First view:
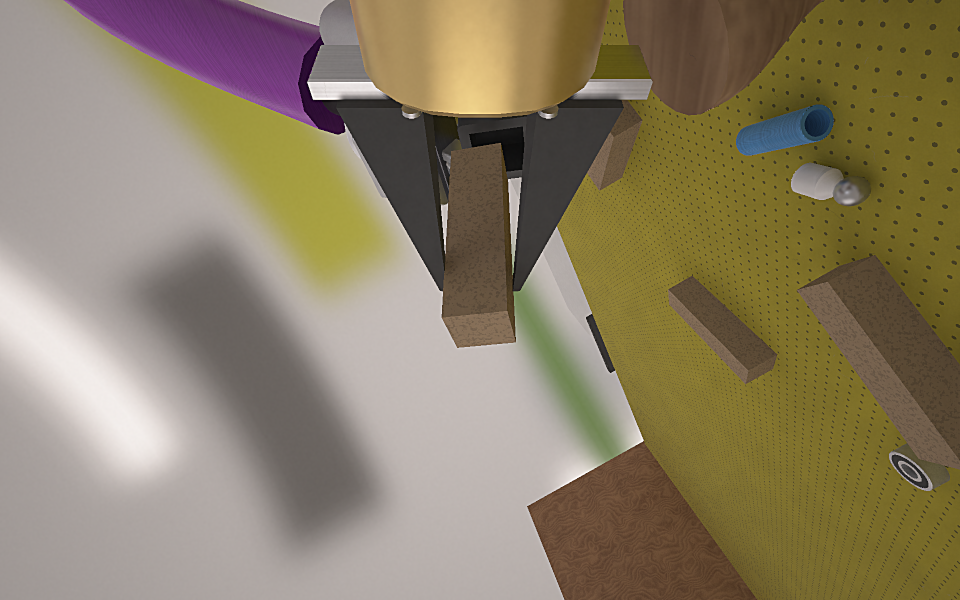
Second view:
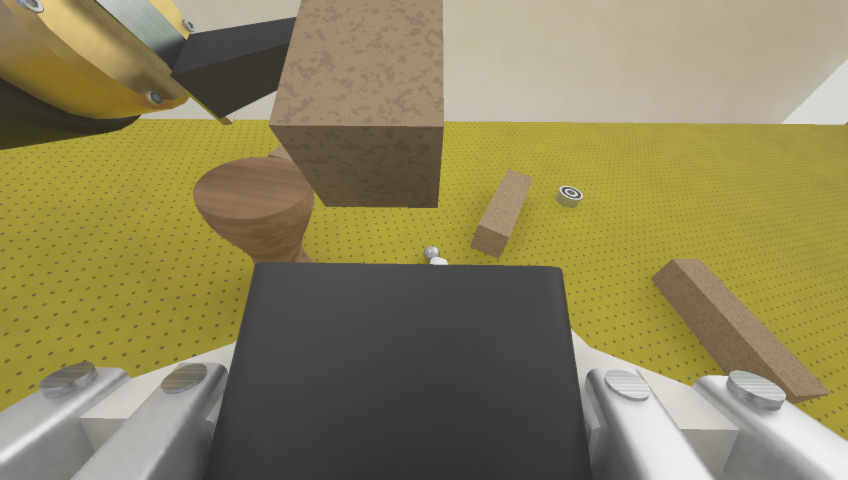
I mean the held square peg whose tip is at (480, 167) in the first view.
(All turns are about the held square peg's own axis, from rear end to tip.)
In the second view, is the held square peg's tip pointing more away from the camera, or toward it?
Toward
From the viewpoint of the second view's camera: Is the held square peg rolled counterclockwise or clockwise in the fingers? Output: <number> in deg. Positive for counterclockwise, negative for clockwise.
-11.3
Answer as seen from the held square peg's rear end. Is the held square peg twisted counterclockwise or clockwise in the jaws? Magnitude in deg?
Counterclockwise, 11.3°
